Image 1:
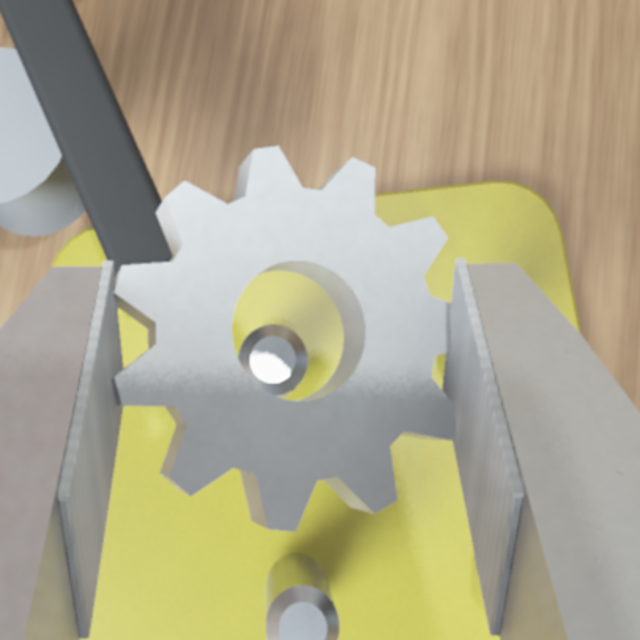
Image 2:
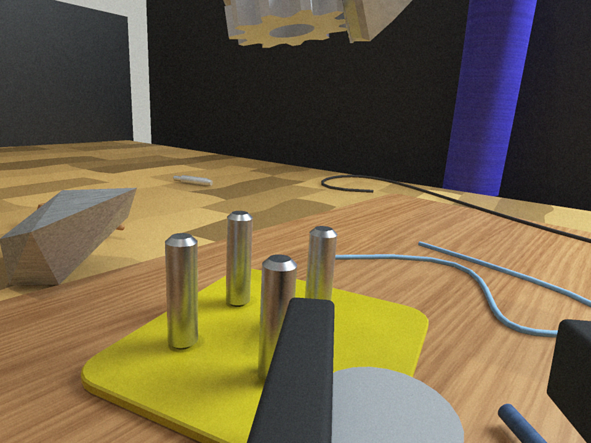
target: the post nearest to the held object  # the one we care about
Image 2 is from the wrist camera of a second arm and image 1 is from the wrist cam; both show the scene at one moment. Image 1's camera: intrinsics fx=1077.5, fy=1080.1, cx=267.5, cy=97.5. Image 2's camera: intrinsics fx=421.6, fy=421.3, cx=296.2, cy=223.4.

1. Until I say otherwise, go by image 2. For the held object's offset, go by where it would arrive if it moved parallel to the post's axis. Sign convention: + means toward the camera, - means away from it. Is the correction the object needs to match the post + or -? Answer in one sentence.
The correction is +.

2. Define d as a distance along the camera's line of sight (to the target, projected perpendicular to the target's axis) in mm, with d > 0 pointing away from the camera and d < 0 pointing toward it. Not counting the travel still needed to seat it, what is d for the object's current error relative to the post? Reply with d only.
1.1

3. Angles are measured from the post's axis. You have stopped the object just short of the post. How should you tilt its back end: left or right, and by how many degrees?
Right, 10°

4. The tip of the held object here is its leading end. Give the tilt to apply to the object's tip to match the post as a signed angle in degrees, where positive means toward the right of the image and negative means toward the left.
-10°

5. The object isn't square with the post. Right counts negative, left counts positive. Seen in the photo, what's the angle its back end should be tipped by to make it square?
-10°

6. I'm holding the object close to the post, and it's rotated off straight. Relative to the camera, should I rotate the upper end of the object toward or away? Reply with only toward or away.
toward

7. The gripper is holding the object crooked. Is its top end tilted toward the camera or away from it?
away

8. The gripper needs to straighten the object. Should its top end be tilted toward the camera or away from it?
toward
